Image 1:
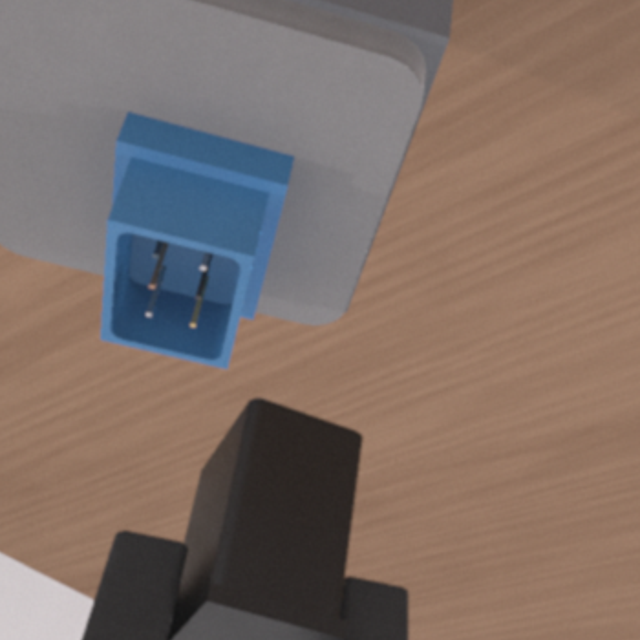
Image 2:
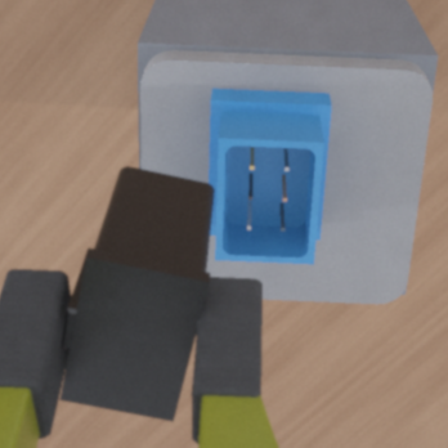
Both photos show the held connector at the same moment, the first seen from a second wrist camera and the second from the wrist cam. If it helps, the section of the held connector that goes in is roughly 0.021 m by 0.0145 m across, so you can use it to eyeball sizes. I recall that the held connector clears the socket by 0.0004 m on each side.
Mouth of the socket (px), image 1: (172, 300)
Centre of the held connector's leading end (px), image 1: (279, 453)
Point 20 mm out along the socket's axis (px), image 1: (133, 429)
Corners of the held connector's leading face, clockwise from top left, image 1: (253, 393), (367, 432), (301, 505), (198, 472)
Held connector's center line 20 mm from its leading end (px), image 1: (250, 605)
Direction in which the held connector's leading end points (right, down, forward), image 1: [0.09, -0.78, 0.61]
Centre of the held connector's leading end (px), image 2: (155, 232)
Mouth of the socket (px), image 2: (267, 203)
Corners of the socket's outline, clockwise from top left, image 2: (225, 145), (316, 149), (307, 258), (222, 254)
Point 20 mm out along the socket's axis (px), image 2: (268, 270)
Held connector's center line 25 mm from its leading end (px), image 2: (132, 339)
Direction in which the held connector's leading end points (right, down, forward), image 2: [0.01, -0.39, 0.92]
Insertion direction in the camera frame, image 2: [0.01, -0.39, 0.92]
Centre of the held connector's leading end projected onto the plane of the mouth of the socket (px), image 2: (167, 180)
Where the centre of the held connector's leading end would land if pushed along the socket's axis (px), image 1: (298, 349)

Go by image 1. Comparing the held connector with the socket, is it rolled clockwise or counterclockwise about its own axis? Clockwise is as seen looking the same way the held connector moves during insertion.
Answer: Clockwise

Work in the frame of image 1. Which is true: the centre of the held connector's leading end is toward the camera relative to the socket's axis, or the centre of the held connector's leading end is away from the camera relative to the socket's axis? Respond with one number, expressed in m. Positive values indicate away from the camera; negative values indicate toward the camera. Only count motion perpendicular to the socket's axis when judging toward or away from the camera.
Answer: 0.0037

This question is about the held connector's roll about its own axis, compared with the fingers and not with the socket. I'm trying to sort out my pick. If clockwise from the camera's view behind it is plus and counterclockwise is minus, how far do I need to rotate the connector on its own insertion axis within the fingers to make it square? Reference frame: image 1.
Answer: -11°

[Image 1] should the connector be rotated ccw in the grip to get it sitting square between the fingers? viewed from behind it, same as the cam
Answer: yes

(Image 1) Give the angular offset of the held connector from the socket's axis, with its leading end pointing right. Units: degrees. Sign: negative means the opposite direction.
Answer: 0

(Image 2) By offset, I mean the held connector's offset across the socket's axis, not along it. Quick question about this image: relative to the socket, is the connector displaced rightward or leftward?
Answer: It's displaced leftward.
